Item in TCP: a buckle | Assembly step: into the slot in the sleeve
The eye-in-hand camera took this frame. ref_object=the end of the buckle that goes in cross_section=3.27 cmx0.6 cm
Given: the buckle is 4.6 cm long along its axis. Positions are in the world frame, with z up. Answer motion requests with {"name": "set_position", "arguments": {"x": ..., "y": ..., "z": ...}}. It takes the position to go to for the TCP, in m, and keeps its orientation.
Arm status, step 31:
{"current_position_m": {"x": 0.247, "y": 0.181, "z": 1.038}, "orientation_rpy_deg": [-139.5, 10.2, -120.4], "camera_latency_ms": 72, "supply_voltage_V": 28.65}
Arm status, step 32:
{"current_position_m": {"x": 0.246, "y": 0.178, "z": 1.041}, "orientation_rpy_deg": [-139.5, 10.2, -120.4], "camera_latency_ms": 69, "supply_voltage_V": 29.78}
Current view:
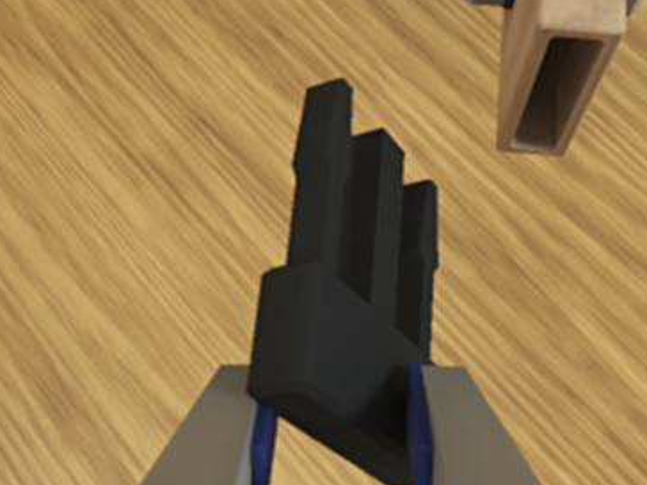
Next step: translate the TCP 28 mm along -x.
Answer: {"name": "set_position", "arguments": {"x": 0.218, "y": 0.178, "z": 1.041}}
